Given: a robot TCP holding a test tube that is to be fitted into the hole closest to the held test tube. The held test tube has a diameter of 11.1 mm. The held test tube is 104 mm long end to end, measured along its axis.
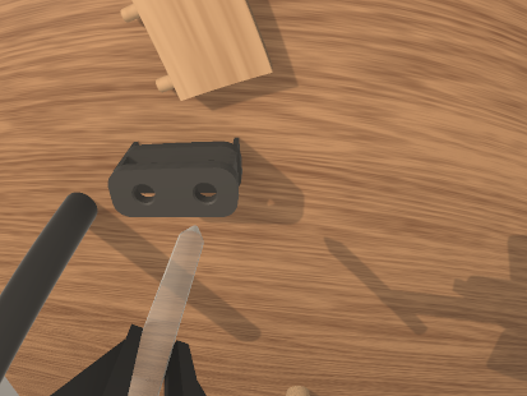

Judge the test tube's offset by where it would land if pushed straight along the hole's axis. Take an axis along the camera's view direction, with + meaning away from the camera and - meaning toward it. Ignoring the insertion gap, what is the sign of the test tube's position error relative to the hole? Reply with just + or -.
-

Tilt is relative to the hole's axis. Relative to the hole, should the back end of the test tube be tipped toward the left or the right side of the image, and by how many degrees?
Toward the right side, 2 degrees

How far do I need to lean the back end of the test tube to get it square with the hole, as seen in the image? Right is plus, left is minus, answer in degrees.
2°

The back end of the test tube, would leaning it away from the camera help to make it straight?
Yes

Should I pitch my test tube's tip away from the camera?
No.
